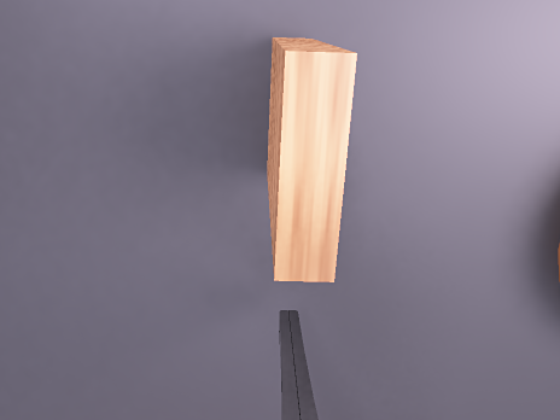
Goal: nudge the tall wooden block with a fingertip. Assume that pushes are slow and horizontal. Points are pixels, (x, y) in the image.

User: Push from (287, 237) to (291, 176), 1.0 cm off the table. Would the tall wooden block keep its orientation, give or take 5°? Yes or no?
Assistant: Yes

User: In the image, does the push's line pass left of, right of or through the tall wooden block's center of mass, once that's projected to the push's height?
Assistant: Through it

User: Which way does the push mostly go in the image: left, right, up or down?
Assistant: up
